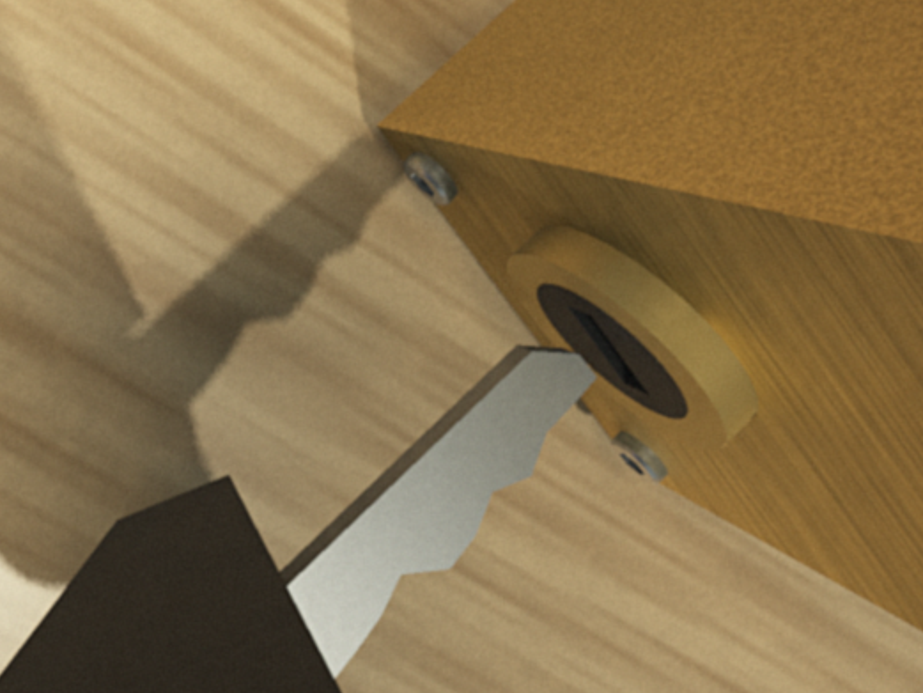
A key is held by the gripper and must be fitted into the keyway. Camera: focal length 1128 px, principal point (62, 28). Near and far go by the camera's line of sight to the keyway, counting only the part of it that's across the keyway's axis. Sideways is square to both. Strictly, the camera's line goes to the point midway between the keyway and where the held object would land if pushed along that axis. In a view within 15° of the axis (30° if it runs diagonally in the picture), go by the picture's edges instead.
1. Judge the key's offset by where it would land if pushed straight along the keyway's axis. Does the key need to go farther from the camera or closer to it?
Closer to the camera, by 1.0 mm.
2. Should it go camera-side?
Yes.
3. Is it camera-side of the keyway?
No.
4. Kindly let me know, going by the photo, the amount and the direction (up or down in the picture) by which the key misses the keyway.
Up, 0.9 mm
